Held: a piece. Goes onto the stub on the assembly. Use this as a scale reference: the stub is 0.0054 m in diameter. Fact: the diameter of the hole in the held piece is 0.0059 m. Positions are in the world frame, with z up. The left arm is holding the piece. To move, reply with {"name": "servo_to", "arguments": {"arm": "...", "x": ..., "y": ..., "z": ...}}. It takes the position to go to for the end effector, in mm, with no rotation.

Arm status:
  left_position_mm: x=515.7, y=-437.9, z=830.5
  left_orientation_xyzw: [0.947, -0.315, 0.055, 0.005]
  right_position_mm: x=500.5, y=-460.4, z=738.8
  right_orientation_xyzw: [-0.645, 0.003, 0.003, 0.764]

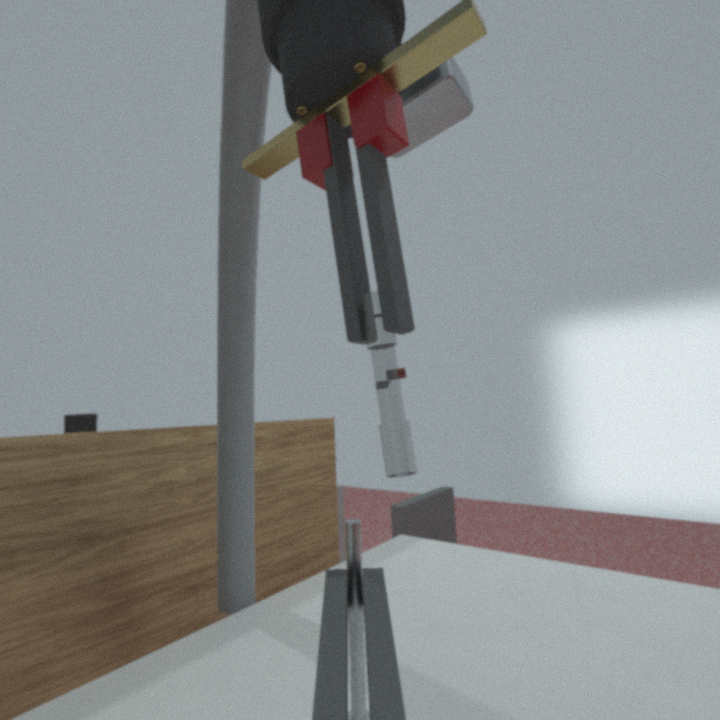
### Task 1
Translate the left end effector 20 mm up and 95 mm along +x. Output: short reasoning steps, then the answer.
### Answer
Now at x=515.7, y=-437.9, z=830.5
Move by x=95.0, y=0.0, z=20.0
x: 515.7 + 95.0 = 610.7
y: -437.9 + 0.0 = -437.9
z: 830.5 + 20.0 = 850.5
=> {"name": "servo_to", "arguments": {"arm": "left", "x": 610.7, "y": -437.9, "z": 850.5}}
